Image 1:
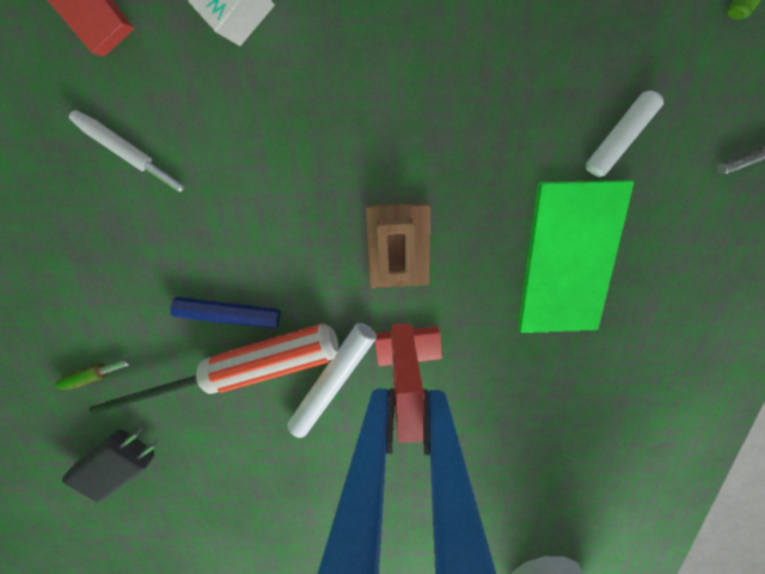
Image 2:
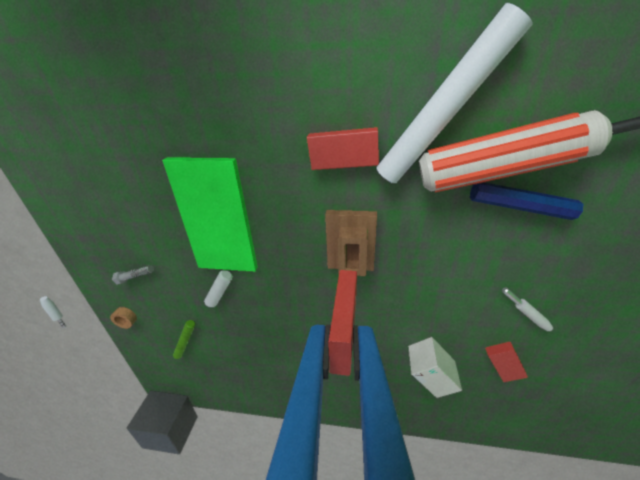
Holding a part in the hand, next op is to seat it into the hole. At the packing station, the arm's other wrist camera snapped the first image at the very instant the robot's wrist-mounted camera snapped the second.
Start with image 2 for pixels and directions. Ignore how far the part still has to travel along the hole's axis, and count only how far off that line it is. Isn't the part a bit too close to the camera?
Yes
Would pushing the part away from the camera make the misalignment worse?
No
